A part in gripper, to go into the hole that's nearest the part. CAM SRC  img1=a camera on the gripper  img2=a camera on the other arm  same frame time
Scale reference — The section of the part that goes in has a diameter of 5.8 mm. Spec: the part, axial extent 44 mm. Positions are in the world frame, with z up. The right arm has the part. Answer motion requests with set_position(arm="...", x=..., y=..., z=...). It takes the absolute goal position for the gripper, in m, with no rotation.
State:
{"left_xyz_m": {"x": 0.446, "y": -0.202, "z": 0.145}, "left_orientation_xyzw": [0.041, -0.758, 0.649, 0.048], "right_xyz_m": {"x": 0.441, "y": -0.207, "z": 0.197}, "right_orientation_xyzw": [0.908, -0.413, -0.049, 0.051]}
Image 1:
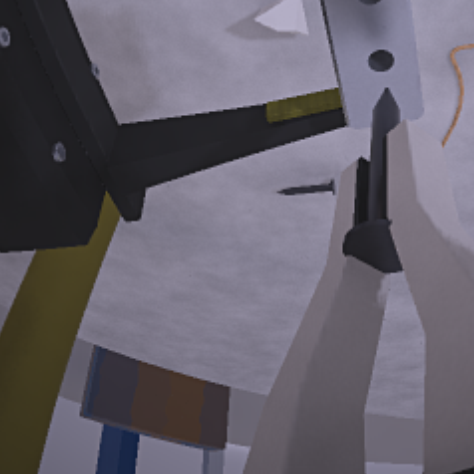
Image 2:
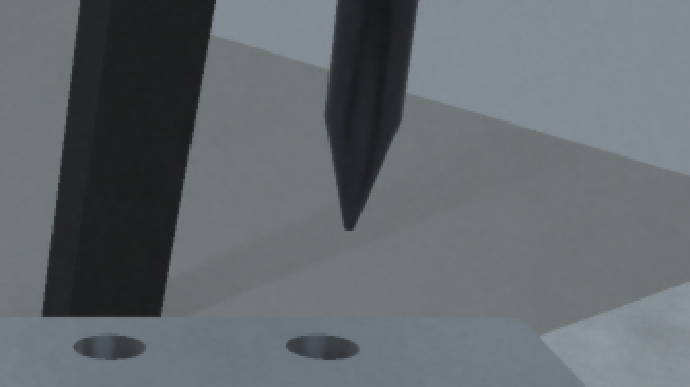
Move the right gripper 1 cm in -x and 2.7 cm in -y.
set_position(arm="right", x=0.431, y=-0.234, z=0.197)
